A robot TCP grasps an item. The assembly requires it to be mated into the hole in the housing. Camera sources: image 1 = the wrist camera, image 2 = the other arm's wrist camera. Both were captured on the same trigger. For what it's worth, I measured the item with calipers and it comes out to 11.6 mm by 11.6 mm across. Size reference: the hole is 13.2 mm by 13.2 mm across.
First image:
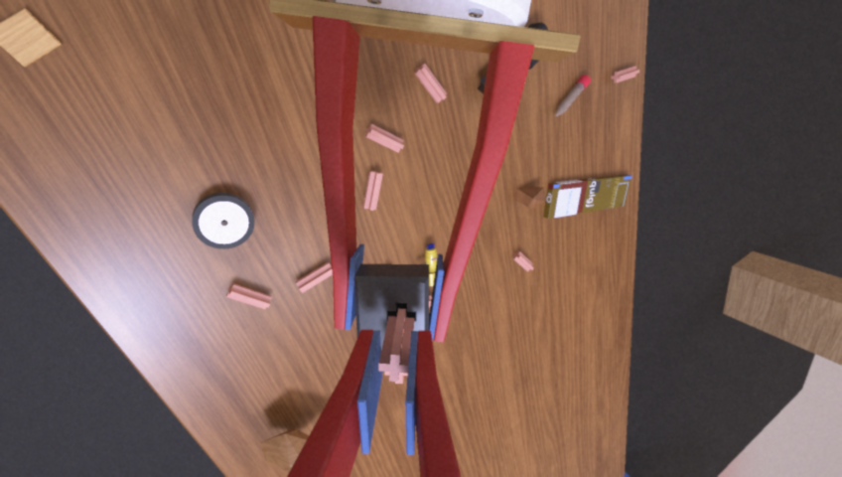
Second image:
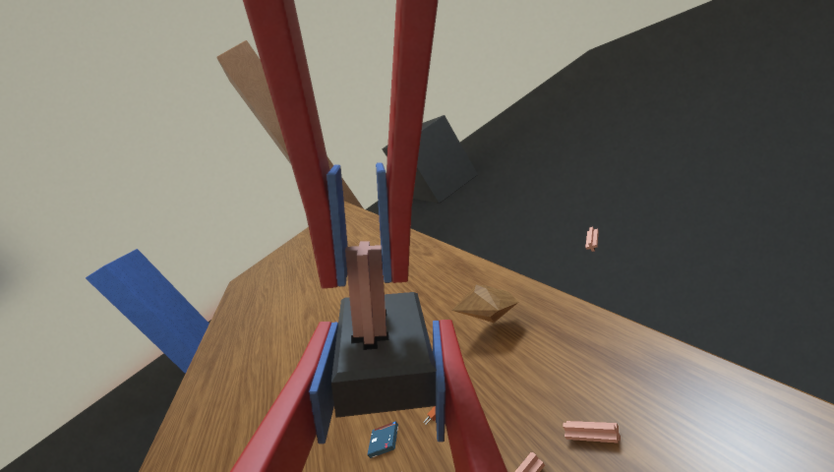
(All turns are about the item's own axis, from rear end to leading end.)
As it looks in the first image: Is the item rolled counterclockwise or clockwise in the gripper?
Clockwise

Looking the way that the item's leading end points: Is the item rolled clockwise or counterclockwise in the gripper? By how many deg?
4° clockwise
